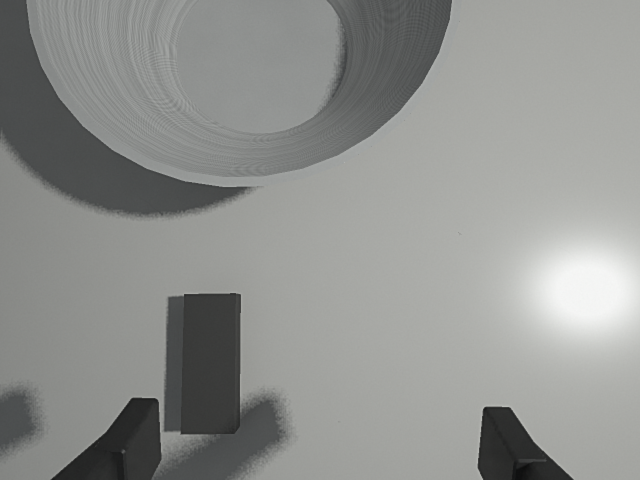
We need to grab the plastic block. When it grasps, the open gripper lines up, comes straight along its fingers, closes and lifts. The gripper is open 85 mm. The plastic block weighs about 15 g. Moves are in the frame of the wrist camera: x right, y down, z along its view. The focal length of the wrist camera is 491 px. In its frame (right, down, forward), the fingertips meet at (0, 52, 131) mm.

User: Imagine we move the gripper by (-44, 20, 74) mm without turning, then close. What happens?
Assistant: It's held firmly, and lifts cleanly.

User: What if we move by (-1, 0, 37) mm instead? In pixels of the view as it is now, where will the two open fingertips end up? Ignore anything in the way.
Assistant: (192, 387) and (441, 394)

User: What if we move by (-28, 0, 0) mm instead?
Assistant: (56, 429) and (375, 437)

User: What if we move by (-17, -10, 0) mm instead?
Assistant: (96, 391) and (415, 399)

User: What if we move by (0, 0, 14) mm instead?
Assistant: (176, 412) and (464, 420)

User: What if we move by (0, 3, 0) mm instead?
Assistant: (160, 441) and (479, 449)

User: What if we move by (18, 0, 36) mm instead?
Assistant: (249, 388) and (498, 394)

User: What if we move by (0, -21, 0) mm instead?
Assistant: (160, 351) and (479, 359)
